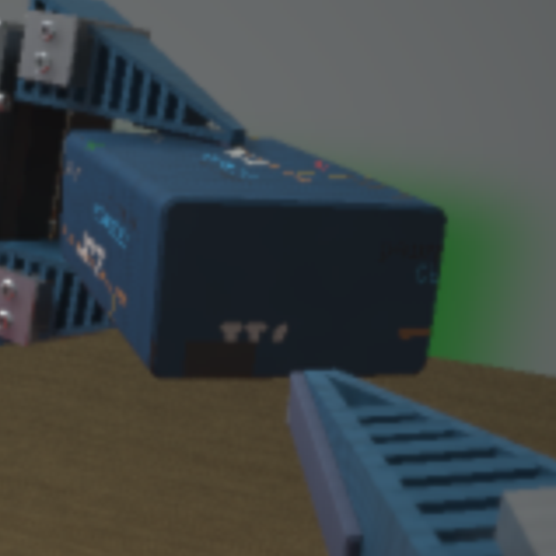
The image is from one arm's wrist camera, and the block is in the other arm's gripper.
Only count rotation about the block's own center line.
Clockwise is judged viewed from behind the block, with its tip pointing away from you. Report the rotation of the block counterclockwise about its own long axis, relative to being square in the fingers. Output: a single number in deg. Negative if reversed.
-6.6
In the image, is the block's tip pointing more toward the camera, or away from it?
Toward
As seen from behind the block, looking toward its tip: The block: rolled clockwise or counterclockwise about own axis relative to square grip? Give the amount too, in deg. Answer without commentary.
Clockwise, 6.6°
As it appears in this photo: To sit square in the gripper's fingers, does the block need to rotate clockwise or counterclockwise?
Clockwise
